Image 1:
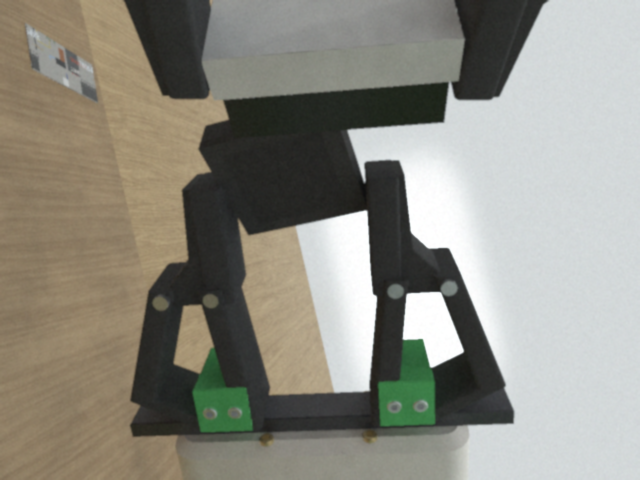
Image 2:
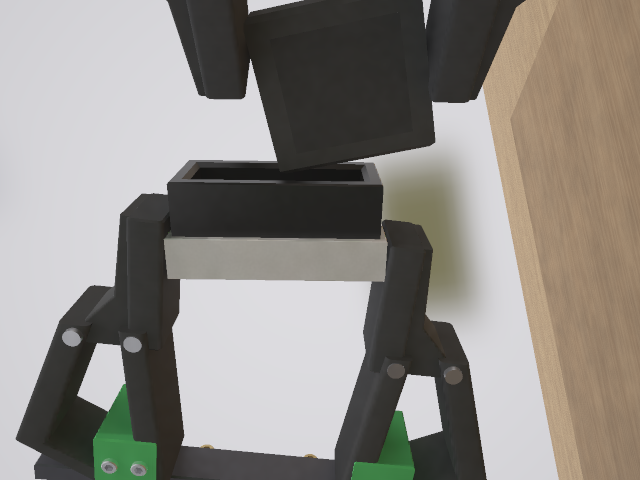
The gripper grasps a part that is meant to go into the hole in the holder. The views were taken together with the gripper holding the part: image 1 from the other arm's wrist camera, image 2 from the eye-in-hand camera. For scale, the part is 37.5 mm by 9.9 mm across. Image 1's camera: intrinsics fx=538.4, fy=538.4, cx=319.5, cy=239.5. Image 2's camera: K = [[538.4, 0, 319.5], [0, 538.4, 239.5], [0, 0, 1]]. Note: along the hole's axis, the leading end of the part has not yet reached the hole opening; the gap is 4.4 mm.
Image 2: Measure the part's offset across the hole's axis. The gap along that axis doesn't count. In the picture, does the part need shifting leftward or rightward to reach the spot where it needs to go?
It needs shifting leftward.
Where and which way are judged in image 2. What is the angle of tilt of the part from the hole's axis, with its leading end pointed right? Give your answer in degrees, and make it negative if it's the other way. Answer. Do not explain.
12
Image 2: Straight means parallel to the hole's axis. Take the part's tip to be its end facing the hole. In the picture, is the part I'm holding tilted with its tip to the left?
No
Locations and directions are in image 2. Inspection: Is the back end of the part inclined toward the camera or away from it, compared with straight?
The back end is inclined 10° toward the camera.
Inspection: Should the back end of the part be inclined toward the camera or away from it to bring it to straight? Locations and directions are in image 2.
The back end should be inclined 10° away from the camera.
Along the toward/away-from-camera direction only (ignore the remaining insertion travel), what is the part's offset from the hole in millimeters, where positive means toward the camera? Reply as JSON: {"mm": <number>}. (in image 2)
{"mm": -0.8}
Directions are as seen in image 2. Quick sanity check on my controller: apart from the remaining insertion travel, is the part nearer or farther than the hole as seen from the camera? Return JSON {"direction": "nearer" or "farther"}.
{"direction": "farther"}
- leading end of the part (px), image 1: (264, 117)
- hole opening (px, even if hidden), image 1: (336, 100)
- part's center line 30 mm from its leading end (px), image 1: (301, 200)
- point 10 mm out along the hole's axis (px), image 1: (339, 129)
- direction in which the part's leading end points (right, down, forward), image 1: [-0.30, -0.67, -0.68]
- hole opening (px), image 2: (278, 171)
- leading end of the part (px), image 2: (356, 154)
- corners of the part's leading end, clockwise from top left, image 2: (287, 161), (424, 135), (429, 146), (286, 173)
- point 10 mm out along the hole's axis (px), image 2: (278, 130)
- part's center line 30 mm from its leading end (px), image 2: (333, 27)
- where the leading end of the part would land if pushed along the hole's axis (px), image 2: (355, 171)
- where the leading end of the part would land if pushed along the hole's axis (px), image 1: (261, 104)
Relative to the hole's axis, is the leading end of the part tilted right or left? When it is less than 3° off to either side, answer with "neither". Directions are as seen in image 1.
left
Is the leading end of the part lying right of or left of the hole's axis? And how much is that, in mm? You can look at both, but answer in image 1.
left, 18.9 mm
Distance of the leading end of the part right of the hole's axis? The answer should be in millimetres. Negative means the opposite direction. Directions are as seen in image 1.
-18.9
